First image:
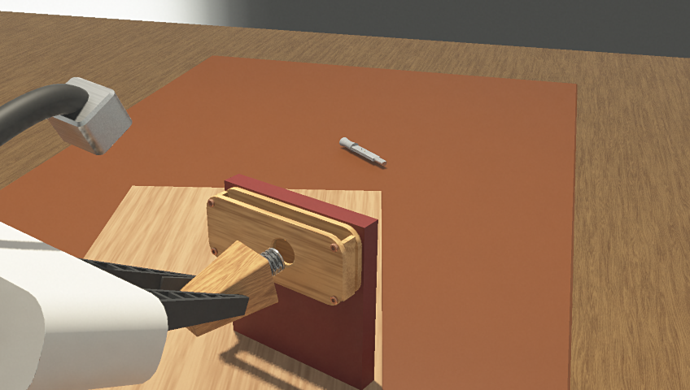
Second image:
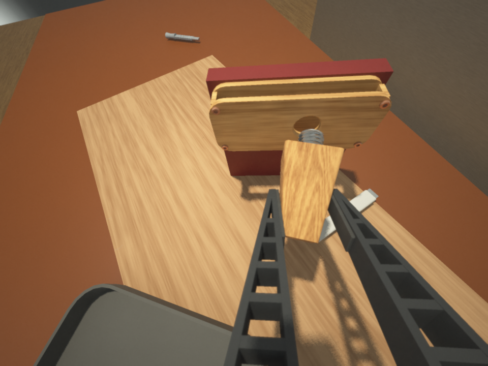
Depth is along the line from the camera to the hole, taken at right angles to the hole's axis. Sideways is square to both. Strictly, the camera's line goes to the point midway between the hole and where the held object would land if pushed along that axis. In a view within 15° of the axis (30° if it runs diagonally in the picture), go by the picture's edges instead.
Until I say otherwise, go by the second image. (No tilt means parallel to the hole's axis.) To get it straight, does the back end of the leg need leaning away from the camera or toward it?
Toward the camera
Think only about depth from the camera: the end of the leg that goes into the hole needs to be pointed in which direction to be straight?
Away from the camera
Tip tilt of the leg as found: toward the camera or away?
As found, the tip is tilted 8° toward the camera.
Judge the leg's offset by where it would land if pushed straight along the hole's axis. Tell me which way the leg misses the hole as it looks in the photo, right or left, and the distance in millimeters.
Right, 2 millimeters
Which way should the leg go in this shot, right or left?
It should go left.
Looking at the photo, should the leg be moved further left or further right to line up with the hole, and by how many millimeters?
Further left, 2 mm
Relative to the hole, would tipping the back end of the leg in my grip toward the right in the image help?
Yes
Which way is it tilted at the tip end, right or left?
right
